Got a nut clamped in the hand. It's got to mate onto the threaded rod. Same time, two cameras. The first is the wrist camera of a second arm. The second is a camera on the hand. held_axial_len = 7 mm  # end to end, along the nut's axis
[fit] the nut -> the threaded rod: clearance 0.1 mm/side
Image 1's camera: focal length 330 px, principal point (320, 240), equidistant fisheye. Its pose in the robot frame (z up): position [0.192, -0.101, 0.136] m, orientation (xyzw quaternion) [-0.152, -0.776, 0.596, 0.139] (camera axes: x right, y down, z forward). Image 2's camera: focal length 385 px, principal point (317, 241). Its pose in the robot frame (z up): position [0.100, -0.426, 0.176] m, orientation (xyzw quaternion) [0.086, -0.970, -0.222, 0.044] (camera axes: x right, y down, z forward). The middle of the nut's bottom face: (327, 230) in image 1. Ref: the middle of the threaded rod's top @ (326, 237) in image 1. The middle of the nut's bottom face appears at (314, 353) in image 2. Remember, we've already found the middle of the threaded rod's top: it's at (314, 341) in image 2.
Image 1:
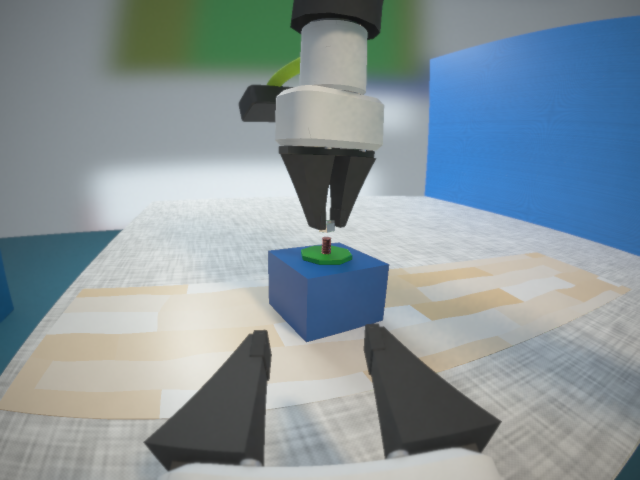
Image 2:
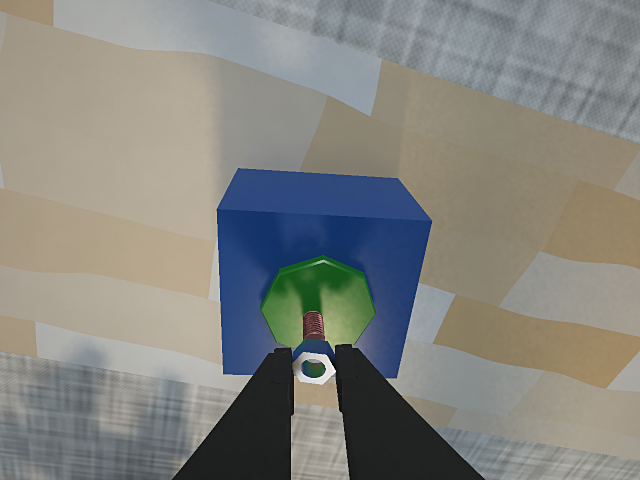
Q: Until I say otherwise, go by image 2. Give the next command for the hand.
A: Tilt the nut's rear end 7 deg right, pivoting on its leading end. Then guide it straight on.
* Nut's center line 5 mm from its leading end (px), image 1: (326, 224)
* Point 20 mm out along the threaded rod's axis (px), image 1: (327, 213)
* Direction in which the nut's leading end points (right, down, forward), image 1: [0.07, 0.95, 0.31]
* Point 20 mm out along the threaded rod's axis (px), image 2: (316, 385)
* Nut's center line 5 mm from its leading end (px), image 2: (313, 364)
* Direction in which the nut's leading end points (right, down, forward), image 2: [0.08, -0.44, 0.90]
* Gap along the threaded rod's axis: 6.2 mm
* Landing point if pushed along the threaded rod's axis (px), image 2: (314, 341)
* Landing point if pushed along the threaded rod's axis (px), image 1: (326, 237)
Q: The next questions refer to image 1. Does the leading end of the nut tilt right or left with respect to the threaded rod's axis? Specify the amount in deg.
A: 6 deg right
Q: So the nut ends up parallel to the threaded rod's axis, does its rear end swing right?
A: Yes
